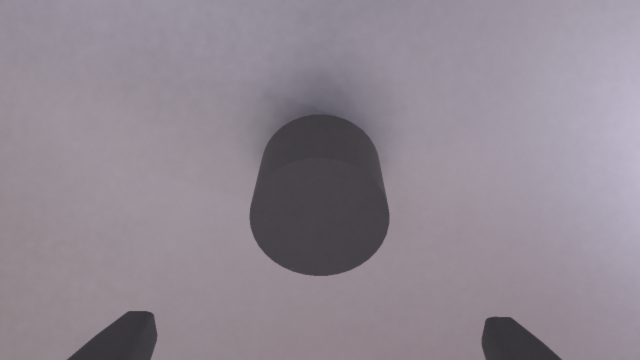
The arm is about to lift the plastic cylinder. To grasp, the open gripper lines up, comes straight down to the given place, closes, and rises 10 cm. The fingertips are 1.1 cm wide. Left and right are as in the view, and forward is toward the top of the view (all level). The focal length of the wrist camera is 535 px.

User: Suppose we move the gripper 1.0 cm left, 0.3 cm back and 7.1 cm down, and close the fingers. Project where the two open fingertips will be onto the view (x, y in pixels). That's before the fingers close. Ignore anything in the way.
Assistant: (182, 194) and (404, 197)

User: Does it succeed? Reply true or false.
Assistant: true
